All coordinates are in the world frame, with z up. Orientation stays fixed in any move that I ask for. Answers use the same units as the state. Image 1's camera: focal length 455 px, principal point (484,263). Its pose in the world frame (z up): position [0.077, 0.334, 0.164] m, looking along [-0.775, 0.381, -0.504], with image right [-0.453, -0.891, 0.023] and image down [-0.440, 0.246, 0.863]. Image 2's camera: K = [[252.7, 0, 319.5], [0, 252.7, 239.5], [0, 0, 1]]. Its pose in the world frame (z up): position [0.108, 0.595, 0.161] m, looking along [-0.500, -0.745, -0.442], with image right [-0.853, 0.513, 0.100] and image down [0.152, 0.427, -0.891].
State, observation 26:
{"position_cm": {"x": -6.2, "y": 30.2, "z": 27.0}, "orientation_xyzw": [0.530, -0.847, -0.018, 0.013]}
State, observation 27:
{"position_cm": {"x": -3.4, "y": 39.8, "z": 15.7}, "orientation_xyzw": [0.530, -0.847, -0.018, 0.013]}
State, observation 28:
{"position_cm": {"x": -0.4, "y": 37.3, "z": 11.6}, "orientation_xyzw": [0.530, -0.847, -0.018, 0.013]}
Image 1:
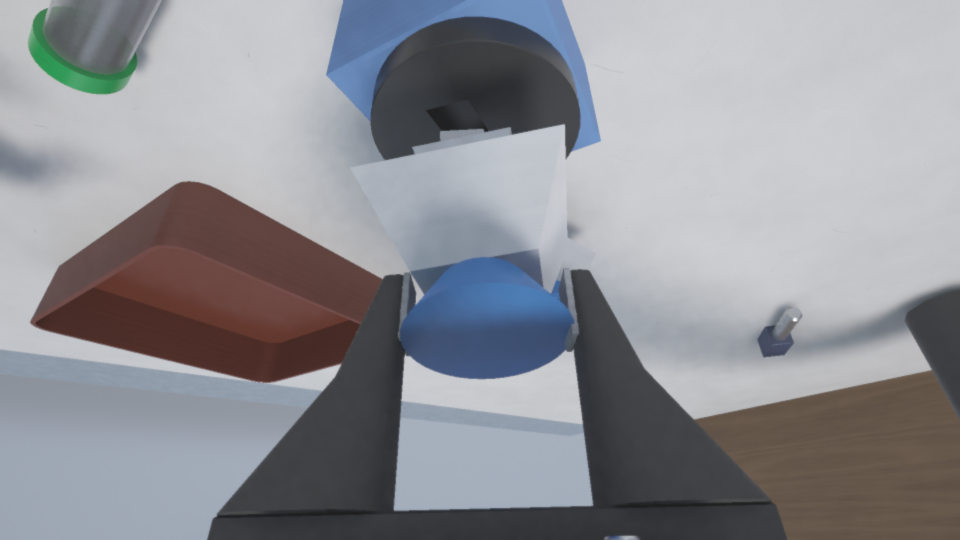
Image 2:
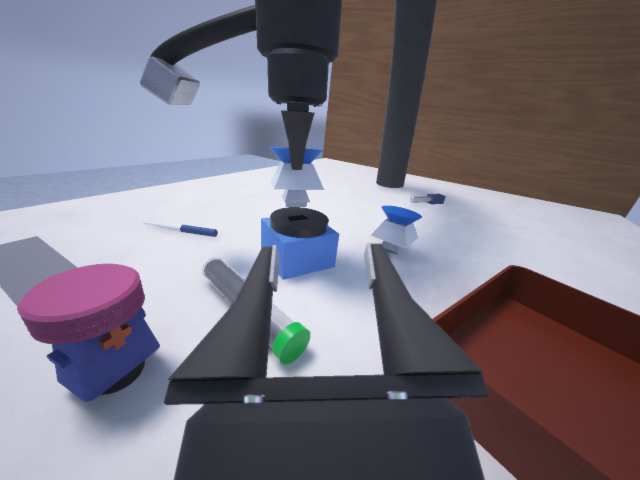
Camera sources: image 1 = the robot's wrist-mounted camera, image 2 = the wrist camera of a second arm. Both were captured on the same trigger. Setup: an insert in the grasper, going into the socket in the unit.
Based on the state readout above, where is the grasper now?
{"x": -0.4, "y": 37.3, "z": 11.6}
